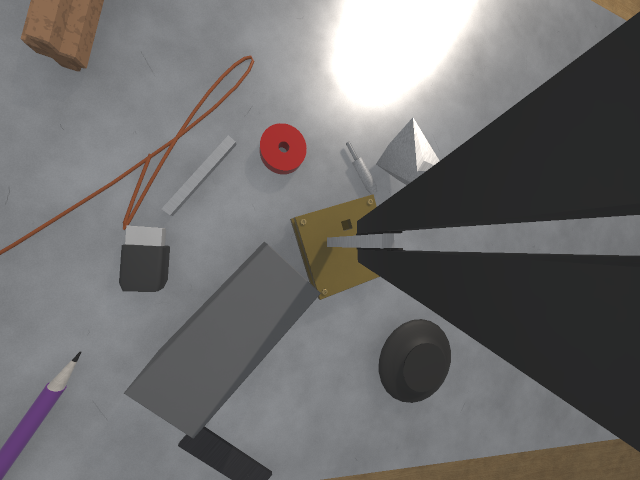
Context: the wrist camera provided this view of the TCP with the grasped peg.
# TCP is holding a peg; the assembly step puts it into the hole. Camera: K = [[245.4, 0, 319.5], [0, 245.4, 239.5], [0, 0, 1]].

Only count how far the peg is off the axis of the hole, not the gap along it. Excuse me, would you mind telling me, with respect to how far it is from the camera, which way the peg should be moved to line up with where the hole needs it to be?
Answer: Farther from the camera

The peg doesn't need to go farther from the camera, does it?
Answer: Yes, it does.

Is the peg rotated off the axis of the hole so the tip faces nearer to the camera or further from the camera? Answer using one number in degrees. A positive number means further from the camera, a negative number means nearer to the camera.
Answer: -5
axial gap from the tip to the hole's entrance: 2.4 mm
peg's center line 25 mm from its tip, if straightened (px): [341, 243]
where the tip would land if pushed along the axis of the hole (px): [330, 242]

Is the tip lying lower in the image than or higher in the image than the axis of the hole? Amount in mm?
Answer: 14.0 mm lower
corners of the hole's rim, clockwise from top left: [340, 221], [350, 218], [352, 228], [343, 231]
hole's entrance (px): [346, 225]
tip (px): [331, 242]
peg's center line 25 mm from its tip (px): [344, 241]
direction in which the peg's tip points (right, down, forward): [-0.34, 0.02, 0.94]

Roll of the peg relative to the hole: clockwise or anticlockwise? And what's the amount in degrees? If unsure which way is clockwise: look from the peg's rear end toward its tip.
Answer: Unclear from this view: somewhere between 36° clockwise and 8° clockwise. A closer look or another angle would help.
